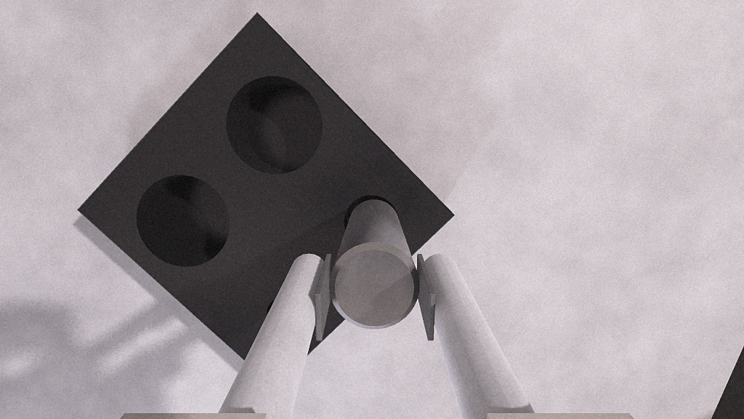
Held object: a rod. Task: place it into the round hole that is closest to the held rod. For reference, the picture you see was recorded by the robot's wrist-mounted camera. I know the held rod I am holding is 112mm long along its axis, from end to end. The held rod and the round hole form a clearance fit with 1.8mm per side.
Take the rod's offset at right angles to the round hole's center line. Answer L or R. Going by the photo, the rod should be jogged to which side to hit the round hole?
L
